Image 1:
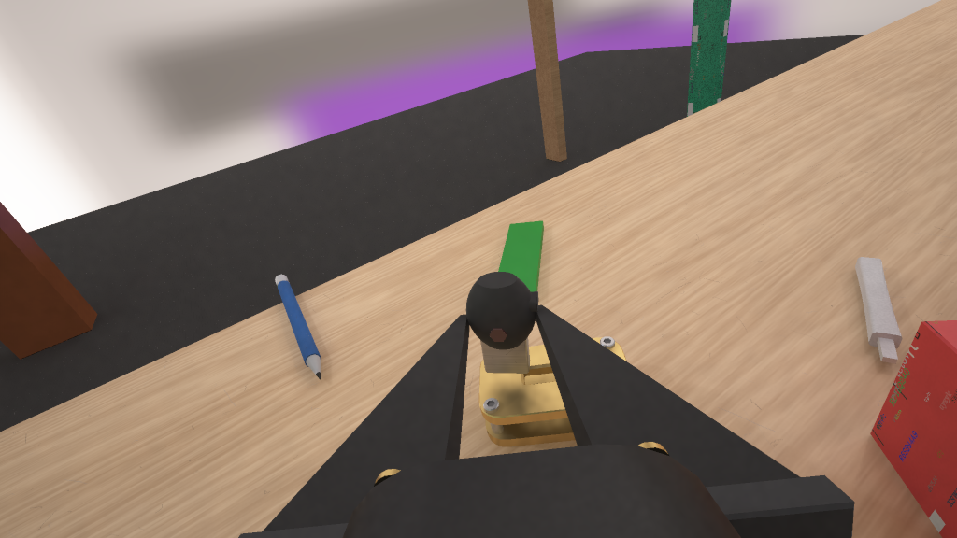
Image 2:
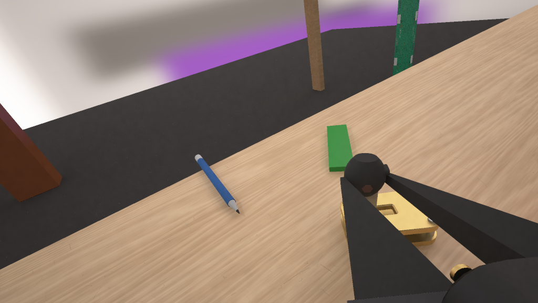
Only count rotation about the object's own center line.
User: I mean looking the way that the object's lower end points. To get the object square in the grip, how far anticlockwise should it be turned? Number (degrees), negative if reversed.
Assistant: 11
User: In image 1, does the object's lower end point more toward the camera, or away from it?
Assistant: away
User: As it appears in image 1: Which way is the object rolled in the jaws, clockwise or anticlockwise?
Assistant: clockwise
